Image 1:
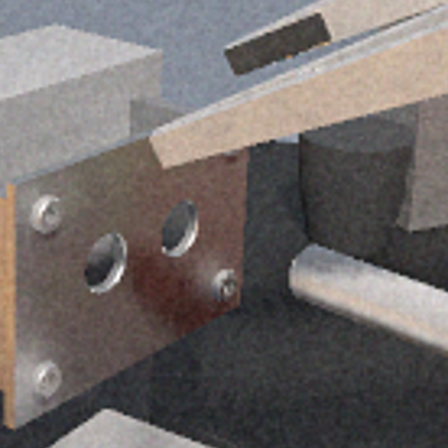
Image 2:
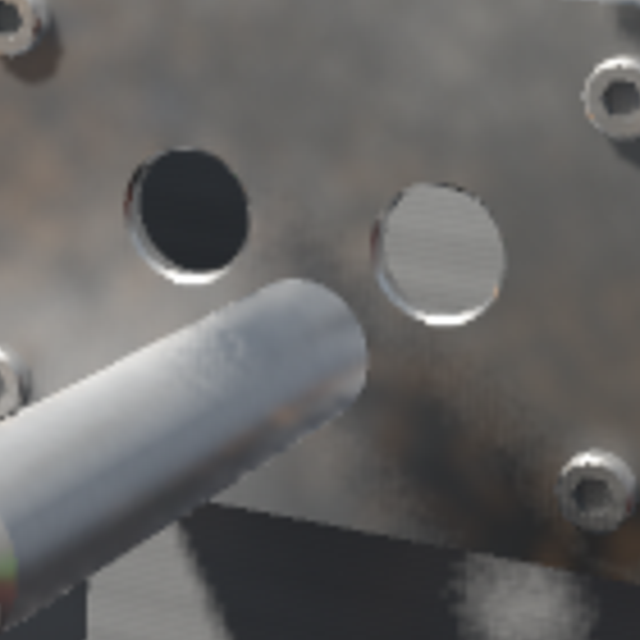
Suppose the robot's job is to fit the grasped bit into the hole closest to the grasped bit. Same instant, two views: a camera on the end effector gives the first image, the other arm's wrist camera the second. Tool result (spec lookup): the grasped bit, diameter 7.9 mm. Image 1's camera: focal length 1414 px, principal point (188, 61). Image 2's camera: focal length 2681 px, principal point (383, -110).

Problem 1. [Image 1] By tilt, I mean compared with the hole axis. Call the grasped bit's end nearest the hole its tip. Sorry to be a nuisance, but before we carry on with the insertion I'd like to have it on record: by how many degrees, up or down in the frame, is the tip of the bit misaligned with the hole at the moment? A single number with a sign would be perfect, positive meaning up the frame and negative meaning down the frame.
+1.5°

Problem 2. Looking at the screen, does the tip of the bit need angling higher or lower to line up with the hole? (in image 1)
Lower

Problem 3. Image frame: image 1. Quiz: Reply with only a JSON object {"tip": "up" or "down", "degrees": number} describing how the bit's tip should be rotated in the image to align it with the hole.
{"tip": "down", "degrees": 1.5}

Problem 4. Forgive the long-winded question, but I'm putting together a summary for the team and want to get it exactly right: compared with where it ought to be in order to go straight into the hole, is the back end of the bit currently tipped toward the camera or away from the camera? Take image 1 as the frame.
Toward

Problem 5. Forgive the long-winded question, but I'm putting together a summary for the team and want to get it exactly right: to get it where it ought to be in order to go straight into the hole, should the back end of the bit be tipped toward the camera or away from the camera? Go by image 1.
Away
